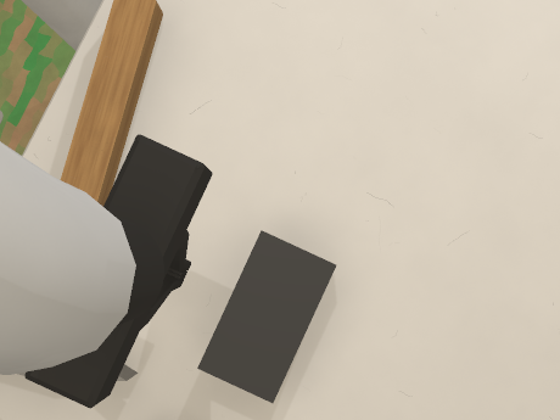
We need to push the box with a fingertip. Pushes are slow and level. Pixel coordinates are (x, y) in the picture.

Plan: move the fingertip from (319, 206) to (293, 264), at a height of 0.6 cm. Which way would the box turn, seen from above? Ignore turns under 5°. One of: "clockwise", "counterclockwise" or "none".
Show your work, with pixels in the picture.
In the picture, it goes mostly down.
The center of mass is at (269, 313).
The push's line passes through the center of mass.
Pushing down, through the center of mass, slides it with almost no turn.
Answer: none
